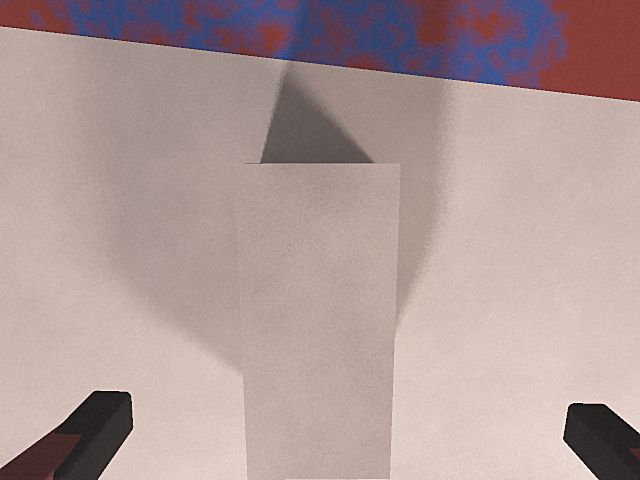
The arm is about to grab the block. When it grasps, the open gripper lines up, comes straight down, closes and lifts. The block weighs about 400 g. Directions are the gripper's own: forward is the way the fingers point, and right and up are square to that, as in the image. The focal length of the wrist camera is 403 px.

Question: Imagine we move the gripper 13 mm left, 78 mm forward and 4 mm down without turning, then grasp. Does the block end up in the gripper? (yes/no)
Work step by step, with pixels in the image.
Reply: Open fingertips: [183, 310] and [427, 317]
Their height above the table: 34 mm
Way in: clear.
The fingers overlap it by 29 mm from their tips.
Width at the pads: 56 mm
Once gripped, the pads press on it head-on.
Weight: about 400 g
Center of mass: [318, 304], 4 mm horizontally from the middle of where it's gripped
The pads can hold that.
Answer: yes

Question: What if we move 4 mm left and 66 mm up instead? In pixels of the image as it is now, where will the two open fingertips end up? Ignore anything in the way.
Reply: [96, 136] and [588, 152]

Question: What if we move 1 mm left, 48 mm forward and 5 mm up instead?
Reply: [189, 317] and [485, 325]

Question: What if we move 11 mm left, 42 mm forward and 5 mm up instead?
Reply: [154, 323] and [462, 332]

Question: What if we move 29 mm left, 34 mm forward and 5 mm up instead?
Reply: [89, 332] and [417, 341]

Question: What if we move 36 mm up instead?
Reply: [124, 271] and [586, 284]

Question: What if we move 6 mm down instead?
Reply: [134, 430] and [561, 441]
